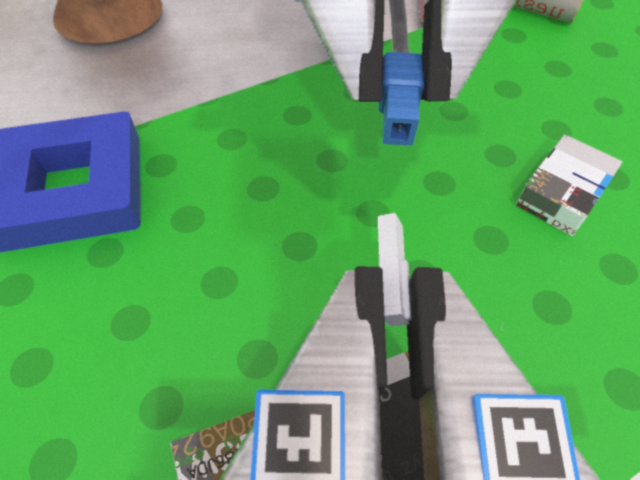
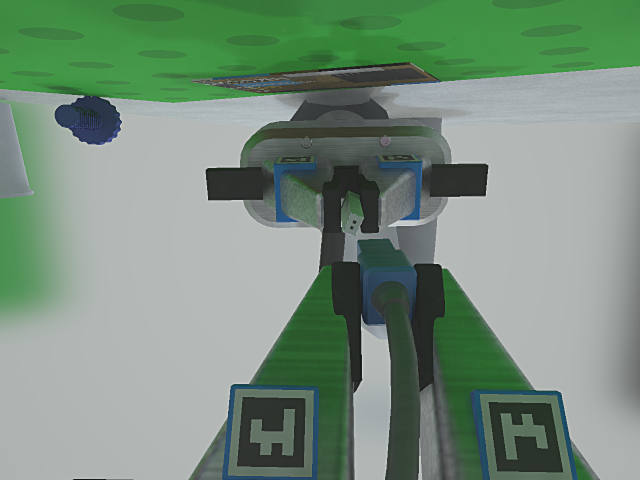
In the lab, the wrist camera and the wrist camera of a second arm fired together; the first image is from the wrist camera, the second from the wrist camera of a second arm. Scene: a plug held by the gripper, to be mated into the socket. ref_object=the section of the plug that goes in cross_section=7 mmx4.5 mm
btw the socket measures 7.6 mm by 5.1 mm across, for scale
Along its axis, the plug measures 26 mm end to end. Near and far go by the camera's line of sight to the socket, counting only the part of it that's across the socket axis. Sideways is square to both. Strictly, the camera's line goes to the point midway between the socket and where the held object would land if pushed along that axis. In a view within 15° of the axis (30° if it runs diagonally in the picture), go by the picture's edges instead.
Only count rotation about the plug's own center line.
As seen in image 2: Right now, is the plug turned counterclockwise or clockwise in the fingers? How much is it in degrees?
23° clockwise
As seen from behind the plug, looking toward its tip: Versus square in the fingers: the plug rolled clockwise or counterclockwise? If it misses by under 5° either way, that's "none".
counterclockwise
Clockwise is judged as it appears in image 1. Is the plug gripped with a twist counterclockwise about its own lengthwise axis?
yes
